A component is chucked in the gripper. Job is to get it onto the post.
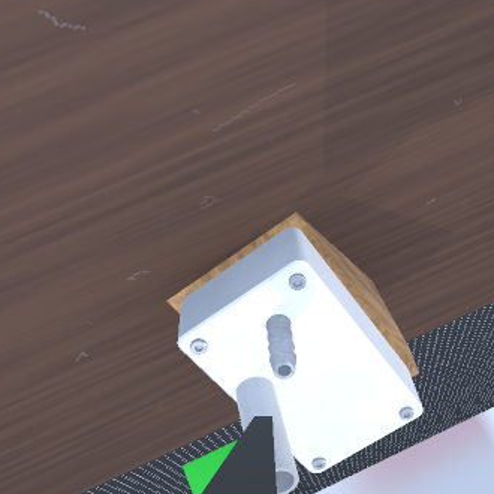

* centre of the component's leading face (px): (254, 390)
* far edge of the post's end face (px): (285, 379)
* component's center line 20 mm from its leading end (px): (268, 446)
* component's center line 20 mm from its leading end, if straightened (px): (258, 443)
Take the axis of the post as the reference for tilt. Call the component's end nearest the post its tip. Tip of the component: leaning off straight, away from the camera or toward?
Toward
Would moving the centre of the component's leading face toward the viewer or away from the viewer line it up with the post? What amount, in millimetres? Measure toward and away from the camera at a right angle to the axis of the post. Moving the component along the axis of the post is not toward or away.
0.4 mm away
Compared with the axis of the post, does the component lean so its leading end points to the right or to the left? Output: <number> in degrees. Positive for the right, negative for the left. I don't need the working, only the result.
-6
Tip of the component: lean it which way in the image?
Right
